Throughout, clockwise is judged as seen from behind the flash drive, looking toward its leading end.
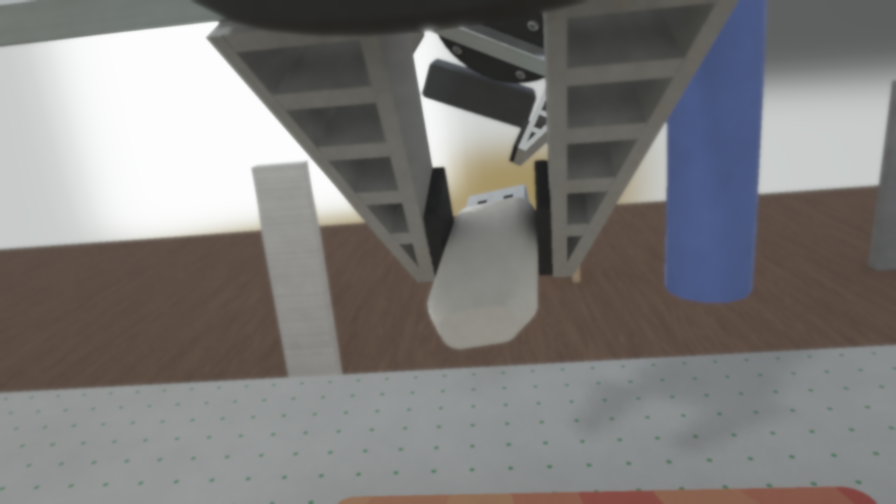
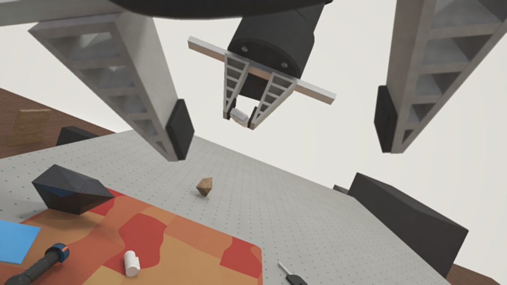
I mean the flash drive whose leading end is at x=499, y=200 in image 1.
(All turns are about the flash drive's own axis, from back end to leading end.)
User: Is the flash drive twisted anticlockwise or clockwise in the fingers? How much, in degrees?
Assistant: anticlockwise, 10 degrees
